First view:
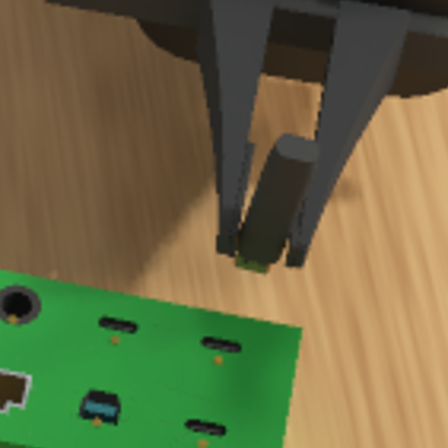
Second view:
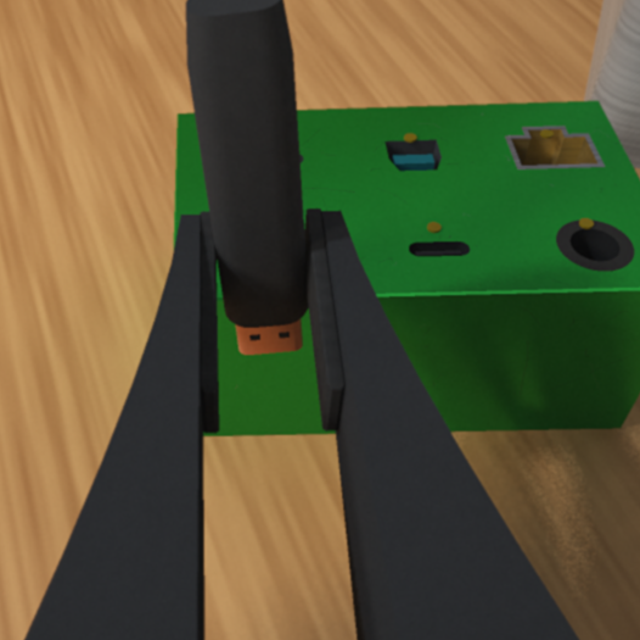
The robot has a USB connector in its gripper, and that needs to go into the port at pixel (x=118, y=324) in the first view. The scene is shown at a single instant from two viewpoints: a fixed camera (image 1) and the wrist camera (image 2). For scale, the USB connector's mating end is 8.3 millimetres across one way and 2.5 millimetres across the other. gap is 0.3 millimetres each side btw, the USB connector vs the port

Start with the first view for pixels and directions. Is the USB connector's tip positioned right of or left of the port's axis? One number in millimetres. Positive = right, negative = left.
+26.1
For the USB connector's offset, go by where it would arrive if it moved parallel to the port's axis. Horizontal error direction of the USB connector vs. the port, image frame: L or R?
R
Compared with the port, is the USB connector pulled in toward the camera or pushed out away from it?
Pushed out
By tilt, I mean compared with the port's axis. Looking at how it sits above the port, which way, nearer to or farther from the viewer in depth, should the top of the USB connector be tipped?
Away from the viewer
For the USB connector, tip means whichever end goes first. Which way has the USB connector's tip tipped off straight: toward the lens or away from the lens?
Away from the lens, by 4°.
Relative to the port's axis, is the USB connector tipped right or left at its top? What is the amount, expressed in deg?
5° right
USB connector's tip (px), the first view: (251, 266)
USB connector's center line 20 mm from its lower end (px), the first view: (270, 218)
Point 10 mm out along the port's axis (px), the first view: (122, 297)
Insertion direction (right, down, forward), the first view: [0.01, 0.62, 0.79]
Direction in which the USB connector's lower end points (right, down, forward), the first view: [-0.06, 0.54, 0.84]
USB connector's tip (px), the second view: (271, 347)
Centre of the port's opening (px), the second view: (439, 248)
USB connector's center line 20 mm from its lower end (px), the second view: (258, 226)
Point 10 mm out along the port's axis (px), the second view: (451, 196)
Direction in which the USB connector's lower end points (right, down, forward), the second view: [0.13, 0.72, 0.68]
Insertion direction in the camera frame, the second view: [0.04, 0.68, 0.73]
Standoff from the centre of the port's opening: 2.8 mm
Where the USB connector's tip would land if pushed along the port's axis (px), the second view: (270, 361)
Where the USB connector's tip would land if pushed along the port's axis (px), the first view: (249, 274)
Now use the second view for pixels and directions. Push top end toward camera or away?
toward
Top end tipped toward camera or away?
away
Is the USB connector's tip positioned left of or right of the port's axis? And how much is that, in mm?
20.5 mm left
